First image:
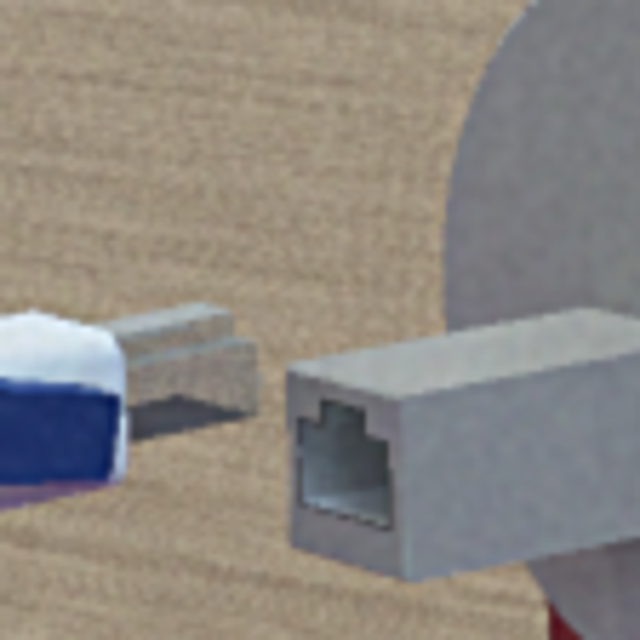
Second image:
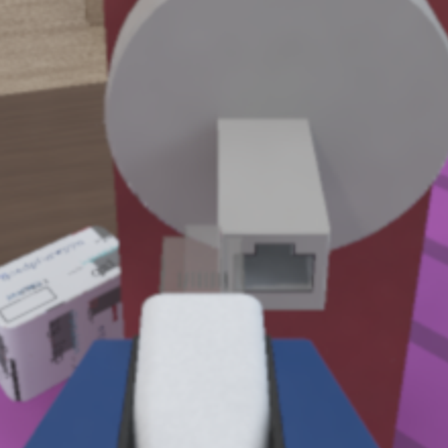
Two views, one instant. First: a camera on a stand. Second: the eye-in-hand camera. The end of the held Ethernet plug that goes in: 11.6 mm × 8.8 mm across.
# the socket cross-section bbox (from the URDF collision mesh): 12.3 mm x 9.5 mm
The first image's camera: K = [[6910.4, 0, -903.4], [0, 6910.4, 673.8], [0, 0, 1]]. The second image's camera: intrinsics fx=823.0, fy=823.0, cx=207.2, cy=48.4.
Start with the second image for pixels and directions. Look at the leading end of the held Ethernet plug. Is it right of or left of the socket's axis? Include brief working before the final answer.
Leading end at (202, 252), socket at (273, 273)
Gap along the axis ≈ 4.6 mm
Pushed straight in, it lands at (203, 232)
Its miss has a component of 68.6 px left
Scale that way ≈ 6.34 px/mm
Offset = 68.6 / 6.34 = 10.8 mm
Answer: Left
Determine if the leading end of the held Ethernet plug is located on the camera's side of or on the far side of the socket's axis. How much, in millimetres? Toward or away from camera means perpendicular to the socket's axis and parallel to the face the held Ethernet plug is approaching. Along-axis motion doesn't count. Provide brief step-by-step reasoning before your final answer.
The second image: leading end at (202, 252), socket at (273, 273)
The first image: leading end at (220, 368), socket at (344, 473)
Let g be the gap along the axis, d the offset away from the second image's camera, and s the offset to the right in the second image
s ≈ -10.8 mm
In the second image it looks -3.9 mm out along the axis: 0.67 g + 0.74 d + 0.04 s = -3.9
In the first image it looks -11.1 mm across the axis (down is positive): 0.97 d + 0.23 s = -11.1
Solving: g = 4.6 mm, d = -8.9 mm
Answer: Camera's side, 8.9 mm
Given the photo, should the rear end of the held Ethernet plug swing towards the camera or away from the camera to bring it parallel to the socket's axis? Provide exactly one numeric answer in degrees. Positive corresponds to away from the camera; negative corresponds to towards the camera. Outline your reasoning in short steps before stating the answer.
If it were straight, the held Ethernet plug would be seen about 41° from end-on
It's seen about 42° from end-on
Its rear end leans 42 - 41 = 1° away from the camera, so its leading end points towards the camera
Answer: -1
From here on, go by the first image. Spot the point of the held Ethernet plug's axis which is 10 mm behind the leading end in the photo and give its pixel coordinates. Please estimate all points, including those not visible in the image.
(126, 387)
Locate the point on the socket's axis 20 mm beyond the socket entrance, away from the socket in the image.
(153, 510)
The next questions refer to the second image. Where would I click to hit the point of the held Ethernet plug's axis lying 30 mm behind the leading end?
(201, 427)
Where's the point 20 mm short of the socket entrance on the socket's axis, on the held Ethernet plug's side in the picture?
(284, 373)
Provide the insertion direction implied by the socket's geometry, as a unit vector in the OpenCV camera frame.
[0.00, -0.45, 0.89]
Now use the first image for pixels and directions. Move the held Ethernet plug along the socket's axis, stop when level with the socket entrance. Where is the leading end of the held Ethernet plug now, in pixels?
(264, 360)
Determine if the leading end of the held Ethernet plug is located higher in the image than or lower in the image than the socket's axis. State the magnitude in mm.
Higher, 11.0 mm
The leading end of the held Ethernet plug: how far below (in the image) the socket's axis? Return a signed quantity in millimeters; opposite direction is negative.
-11.0
